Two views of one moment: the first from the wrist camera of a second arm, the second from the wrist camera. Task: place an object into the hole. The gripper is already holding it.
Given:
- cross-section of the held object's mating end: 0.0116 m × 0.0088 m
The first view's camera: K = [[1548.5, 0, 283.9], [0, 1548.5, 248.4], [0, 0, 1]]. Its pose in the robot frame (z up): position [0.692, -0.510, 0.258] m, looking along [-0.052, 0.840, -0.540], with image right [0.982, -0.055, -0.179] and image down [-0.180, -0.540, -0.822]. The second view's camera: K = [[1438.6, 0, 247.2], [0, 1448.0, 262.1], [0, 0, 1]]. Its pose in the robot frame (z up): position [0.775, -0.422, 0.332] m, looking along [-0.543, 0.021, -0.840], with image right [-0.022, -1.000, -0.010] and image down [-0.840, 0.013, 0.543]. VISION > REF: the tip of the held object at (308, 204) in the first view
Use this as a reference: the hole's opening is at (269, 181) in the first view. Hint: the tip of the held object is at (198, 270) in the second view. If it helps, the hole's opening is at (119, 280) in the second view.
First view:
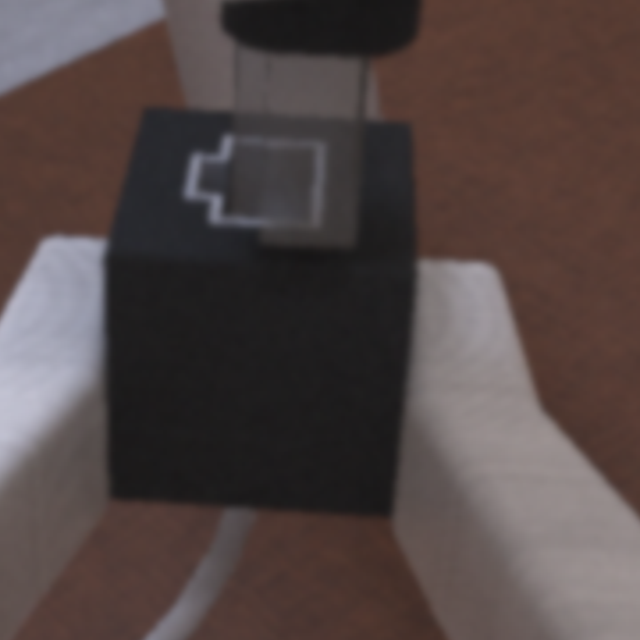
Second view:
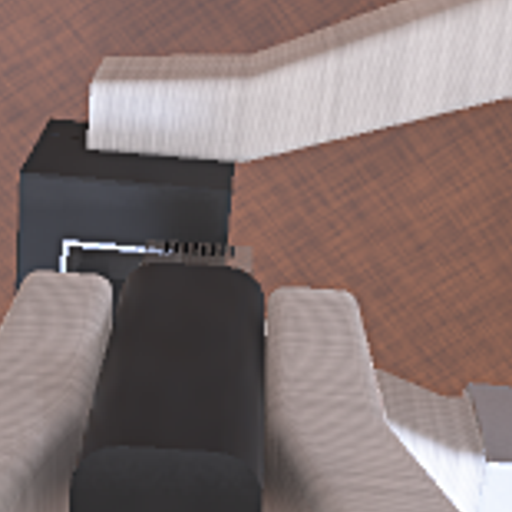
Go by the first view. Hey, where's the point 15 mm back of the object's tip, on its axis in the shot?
(319, 13)
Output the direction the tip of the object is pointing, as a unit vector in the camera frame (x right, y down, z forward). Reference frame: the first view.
[-0.04, 0.84, 0.54]
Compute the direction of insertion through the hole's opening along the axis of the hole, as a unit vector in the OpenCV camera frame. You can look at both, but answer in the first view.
[-0.04, 0.84, 0.54]
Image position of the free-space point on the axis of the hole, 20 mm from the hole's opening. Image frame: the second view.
(100, 352)
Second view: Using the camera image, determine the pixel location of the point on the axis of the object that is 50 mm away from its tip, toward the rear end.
(168, 499)
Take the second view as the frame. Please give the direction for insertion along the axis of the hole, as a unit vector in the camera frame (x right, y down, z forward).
[0.02, -0.35, 0.94]
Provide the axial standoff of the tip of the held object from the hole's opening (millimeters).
3.4 mm
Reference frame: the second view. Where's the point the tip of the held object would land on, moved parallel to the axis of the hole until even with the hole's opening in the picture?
(200, 260)
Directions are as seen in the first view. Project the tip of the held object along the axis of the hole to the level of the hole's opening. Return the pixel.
(306, 243)
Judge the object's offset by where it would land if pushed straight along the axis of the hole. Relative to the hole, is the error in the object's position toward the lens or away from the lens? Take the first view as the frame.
Toward the lens
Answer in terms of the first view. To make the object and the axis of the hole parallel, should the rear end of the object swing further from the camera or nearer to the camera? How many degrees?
0°
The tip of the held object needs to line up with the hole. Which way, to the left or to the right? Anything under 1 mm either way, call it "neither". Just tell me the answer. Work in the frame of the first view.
Left
